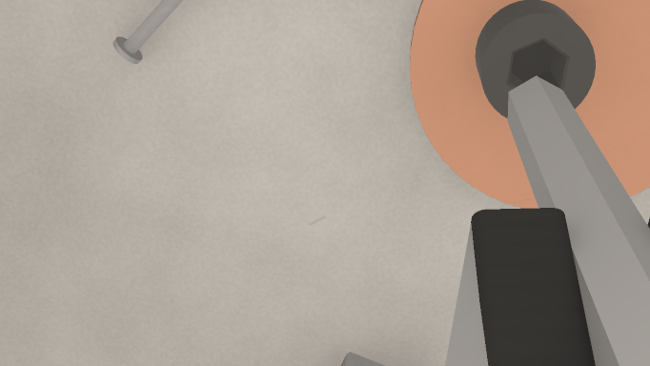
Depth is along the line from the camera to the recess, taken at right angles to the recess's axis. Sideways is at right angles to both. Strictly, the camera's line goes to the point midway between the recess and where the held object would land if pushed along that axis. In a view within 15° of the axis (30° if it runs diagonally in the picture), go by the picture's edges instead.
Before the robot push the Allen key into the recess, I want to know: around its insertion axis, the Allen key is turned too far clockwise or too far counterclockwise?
Too far counterclockwise
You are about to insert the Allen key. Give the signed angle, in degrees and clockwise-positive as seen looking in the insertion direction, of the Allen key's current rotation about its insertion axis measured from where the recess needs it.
-7.8°
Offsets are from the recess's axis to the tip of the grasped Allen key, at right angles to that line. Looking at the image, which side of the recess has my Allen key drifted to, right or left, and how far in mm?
Left, 3 mm
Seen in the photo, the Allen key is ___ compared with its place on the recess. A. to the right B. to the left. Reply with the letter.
B
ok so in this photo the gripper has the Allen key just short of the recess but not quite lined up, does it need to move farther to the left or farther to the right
farther to the right
